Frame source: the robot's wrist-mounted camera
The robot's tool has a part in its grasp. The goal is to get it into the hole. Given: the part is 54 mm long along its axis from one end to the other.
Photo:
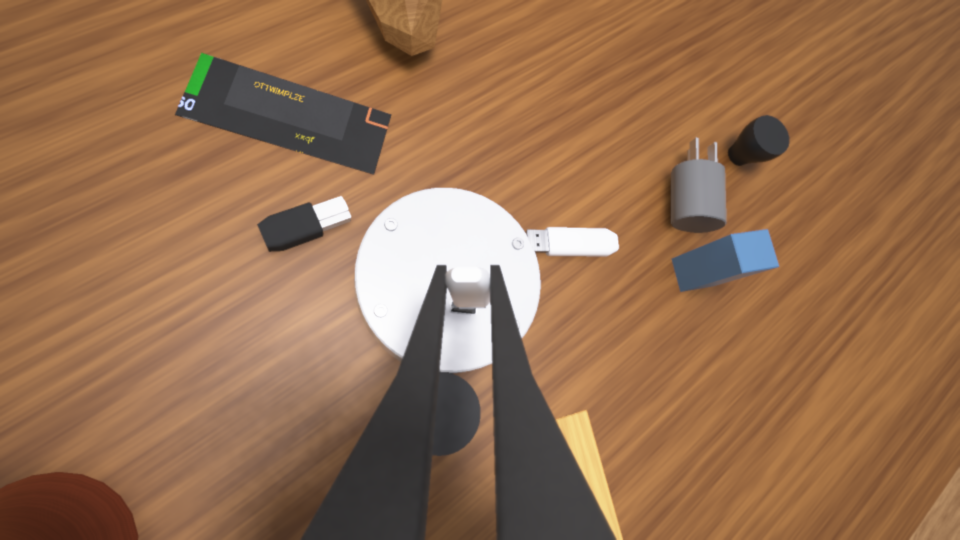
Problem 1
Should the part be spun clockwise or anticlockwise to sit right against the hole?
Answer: clockwise
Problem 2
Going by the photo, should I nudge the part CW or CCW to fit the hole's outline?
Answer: Nudge it 4.1° CW.
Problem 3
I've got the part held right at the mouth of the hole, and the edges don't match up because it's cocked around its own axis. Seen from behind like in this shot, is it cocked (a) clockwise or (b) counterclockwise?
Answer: b
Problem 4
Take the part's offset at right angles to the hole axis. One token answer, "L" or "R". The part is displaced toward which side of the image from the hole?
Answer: L
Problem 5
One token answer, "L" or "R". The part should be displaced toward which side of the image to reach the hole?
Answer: R
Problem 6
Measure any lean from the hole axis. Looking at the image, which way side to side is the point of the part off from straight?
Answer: Right
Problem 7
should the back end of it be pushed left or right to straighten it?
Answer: right
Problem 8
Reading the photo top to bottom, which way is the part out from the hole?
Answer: Toward the bottom
